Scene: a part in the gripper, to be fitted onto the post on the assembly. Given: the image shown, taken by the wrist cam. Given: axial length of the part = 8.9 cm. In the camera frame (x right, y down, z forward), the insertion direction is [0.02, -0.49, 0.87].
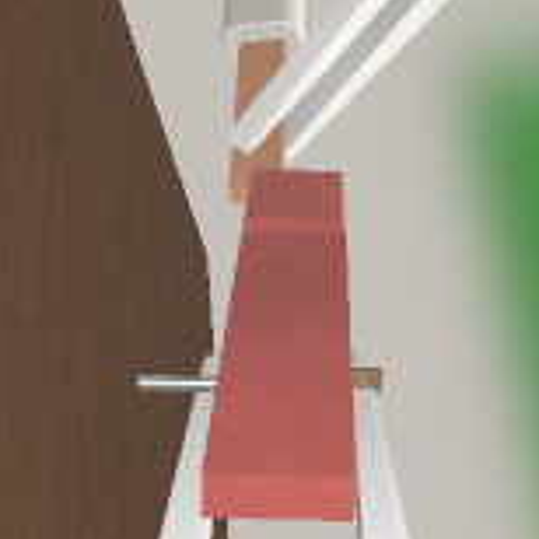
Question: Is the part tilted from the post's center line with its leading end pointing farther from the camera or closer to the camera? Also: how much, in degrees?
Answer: Farther, 15 deg
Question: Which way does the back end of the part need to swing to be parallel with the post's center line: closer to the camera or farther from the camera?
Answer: Farther
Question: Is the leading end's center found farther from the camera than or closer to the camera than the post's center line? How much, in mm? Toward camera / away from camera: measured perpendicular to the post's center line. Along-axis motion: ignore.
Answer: Closer, 2.5 mm
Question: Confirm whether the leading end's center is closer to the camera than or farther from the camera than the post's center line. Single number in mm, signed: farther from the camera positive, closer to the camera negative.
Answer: -2.5
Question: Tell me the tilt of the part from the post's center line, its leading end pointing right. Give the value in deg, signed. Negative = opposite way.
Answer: 2
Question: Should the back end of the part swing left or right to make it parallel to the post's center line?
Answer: Right
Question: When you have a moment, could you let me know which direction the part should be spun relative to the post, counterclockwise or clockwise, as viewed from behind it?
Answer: Counterclockwise
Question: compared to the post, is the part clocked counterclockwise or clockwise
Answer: clockwise
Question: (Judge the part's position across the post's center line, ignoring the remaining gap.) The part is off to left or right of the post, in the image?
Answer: Right
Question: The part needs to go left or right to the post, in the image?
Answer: Left
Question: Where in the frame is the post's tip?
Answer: (257, 194)
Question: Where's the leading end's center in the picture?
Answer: (297, 196)
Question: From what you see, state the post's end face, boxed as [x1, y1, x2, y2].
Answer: [227, 183, 286, 205]
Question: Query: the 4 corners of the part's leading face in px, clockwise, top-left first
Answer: (251, 169), (343, 170), (341, 223), (251, 221)
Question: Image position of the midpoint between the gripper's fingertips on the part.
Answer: (285, 369)
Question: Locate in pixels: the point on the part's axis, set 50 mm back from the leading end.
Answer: (288, 330)
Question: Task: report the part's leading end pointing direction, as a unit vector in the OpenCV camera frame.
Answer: [0.04, -0.24, 0.97]
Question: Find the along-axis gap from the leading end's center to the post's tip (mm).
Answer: 3.7 mm
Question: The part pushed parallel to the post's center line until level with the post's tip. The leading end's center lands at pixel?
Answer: (296, 183)
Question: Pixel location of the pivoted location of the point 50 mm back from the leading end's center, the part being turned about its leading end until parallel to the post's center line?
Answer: (298, 412)
